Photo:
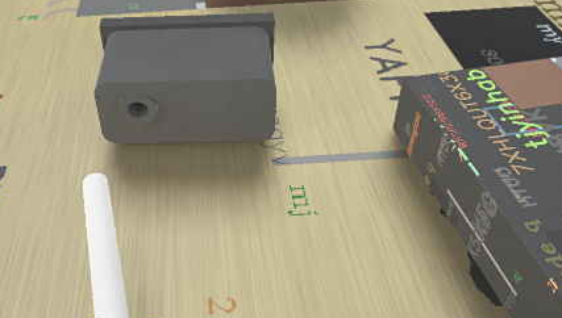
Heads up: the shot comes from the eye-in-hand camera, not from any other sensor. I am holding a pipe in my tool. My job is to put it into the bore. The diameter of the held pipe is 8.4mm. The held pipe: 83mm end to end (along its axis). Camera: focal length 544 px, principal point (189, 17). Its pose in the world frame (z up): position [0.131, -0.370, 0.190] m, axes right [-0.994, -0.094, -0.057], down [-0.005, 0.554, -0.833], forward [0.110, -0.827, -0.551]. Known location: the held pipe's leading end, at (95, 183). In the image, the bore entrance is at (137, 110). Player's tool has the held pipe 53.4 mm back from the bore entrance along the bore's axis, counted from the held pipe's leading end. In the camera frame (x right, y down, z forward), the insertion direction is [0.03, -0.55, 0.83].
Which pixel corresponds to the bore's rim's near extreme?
(139, 102)

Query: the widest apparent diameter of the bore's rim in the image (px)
22 px

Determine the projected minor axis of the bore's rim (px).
16 px

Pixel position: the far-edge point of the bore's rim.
(136, 117)

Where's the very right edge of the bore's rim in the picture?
(148, 111)

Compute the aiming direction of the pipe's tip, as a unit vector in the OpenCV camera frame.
[-0.24, -0.39, 0.89]

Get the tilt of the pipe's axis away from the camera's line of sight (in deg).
40°

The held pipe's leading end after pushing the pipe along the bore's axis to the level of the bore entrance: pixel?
(117, 81)

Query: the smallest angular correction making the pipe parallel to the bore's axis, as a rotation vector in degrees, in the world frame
[-9, -1, -16]

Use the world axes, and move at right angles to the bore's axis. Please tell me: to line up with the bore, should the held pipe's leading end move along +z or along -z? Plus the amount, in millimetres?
-z, 17 mm

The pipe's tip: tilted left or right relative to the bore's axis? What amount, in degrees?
left, 13°

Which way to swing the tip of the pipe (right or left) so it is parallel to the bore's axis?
right

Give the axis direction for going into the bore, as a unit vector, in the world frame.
[0.07, -1.00, 0.00]

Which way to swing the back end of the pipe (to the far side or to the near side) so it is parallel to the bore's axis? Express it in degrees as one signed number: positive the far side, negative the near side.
13

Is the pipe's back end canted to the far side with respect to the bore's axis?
no

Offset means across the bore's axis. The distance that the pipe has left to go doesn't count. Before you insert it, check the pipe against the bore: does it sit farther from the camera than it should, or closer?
Closer

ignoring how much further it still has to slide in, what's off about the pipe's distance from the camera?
it's too close

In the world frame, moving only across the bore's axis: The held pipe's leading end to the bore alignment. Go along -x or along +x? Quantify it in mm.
-x, 7 mm

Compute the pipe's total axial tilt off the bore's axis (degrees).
18°
